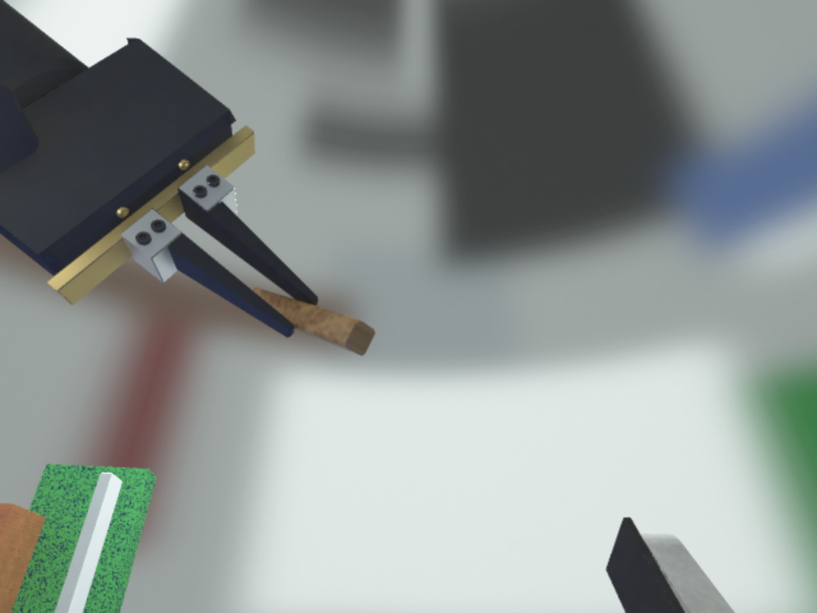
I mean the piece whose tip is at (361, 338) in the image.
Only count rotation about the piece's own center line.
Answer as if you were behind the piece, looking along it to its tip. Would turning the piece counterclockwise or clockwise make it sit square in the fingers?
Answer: counterclockwise
